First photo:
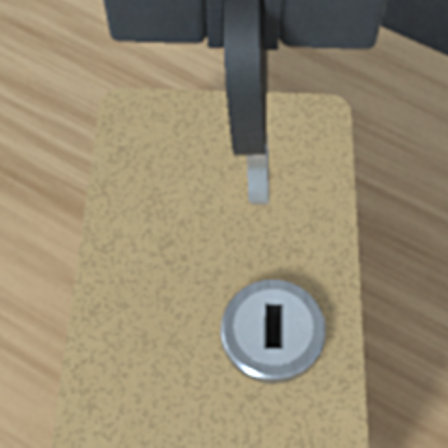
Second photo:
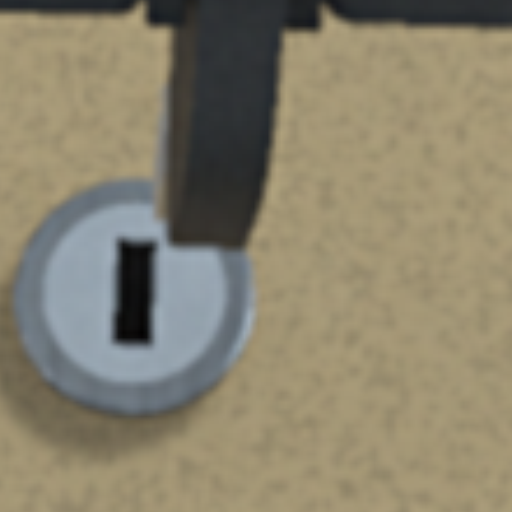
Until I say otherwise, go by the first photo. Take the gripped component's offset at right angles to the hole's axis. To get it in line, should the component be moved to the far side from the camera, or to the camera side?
To the camera side, 1.4 mm.

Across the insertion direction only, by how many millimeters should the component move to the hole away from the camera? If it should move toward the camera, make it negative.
-1.4 mm

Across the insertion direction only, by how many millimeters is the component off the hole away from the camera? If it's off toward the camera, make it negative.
+1.4 mm

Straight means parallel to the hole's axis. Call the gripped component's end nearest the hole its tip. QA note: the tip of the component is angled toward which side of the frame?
Right

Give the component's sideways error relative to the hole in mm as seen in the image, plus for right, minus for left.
-3.7 mm
